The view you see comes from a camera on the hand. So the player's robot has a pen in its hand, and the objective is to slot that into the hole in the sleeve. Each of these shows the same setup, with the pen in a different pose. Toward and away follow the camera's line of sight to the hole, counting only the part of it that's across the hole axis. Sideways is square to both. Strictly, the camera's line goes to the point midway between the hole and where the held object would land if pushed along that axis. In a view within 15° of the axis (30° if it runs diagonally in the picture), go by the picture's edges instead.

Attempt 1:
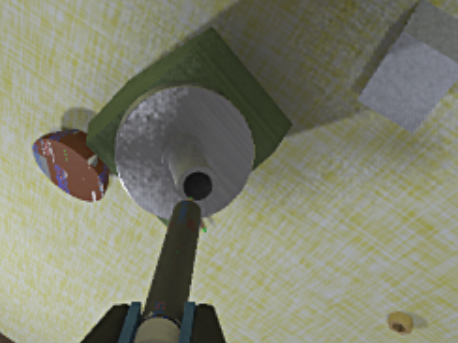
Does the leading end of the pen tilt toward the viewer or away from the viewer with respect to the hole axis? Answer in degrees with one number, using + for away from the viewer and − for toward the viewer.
4

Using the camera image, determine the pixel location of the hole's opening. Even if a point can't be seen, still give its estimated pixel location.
x=197, y=186

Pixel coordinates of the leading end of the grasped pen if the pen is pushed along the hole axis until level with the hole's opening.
x=186, y=186

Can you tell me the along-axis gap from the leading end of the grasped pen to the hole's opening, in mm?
14.3 mm

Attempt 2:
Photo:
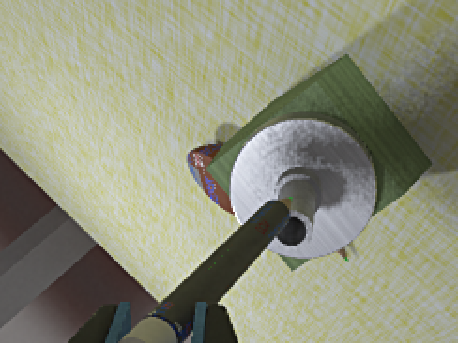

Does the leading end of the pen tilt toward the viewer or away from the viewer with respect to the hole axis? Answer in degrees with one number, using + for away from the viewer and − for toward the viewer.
-3

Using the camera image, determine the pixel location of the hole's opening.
x=290, y=231

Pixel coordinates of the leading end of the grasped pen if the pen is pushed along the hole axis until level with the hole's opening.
x=291, y=195

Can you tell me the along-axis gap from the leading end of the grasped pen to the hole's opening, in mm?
2.4 mm

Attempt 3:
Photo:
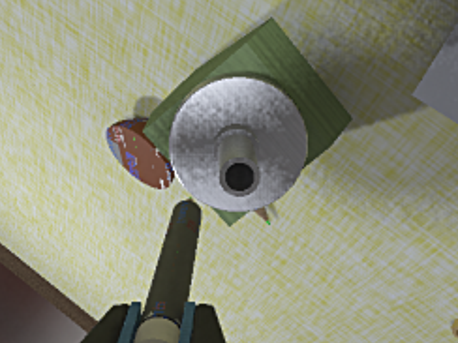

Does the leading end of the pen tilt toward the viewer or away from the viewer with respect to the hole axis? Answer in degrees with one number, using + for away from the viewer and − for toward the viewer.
1

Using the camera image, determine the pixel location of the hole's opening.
x=239, y=177

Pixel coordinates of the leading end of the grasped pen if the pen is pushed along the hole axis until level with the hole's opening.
x=192, y=185

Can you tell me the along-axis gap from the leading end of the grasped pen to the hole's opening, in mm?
15.2 mm

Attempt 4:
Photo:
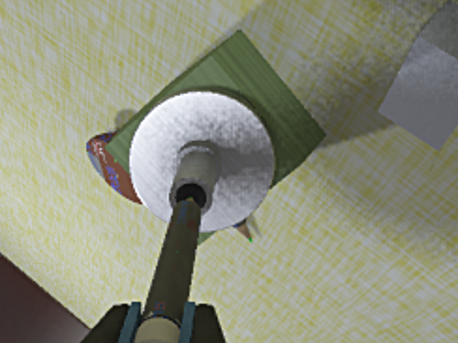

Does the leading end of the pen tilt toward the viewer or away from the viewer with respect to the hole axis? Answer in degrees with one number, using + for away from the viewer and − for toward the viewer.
0

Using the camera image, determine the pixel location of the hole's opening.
x=190, y=197

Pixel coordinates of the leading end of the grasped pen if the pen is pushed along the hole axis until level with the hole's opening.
x=190, y=197

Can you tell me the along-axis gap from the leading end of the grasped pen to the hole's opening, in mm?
0.6 mm

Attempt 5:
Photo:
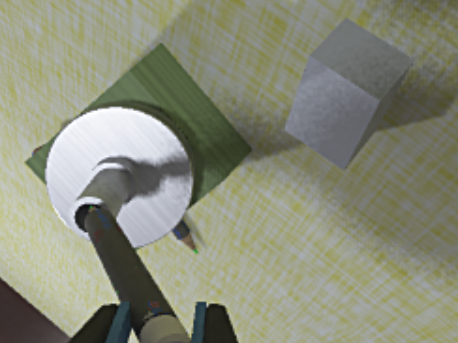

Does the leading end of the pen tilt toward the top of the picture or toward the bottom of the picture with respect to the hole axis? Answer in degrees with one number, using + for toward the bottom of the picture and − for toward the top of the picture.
1

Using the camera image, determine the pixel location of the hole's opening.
x=90, y=218

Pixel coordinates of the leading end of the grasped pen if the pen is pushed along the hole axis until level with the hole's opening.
x=91, y=207

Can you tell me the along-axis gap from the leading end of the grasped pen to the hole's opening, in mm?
0.3 mm

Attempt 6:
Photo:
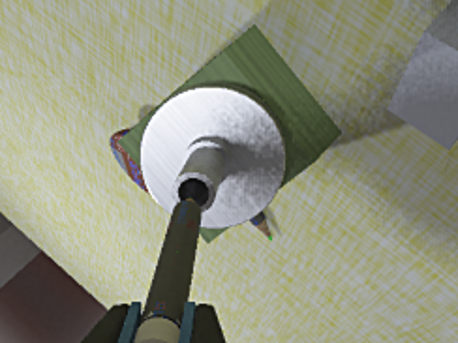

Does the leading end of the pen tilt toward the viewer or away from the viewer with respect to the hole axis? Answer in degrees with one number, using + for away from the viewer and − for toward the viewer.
2

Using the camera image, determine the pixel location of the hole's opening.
x=193, y=193

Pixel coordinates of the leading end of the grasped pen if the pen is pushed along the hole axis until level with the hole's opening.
x=190, y=198

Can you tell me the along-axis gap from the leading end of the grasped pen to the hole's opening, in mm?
0.2 mm

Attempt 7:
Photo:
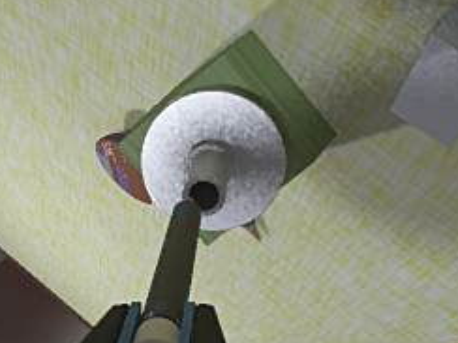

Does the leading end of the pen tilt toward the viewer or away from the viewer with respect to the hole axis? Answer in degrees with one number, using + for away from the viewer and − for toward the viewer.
0

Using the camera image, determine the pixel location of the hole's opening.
x=203, y=195

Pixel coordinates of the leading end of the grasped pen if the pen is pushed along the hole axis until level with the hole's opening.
x=191, y=196

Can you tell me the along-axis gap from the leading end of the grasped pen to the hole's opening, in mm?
2.2 mm

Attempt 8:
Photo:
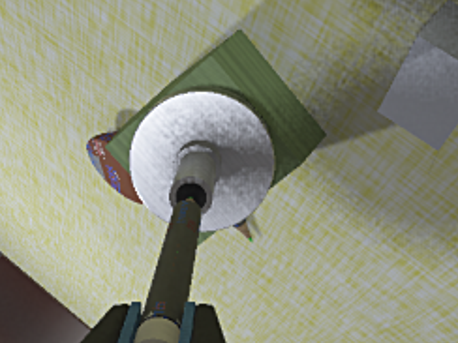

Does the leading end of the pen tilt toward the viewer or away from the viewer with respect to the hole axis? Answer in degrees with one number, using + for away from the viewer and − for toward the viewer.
0

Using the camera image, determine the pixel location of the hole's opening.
x=190, y=197

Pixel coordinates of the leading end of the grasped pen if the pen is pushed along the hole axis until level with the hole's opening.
x=190, y=197

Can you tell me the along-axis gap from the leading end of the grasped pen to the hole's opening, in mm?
1.1 mm
